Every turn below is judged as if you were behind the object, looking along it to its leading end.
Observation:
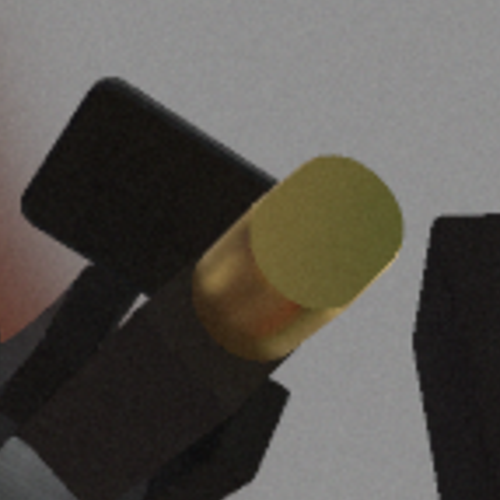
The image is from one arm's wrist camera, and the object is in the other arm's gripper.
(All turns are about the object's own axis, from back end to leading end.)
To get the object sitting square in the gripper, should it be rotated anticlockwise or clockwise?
clockwise
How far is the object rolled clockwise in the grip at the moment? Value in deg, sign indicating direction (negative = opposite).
-18
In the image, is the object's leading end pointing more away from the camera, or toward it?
toward
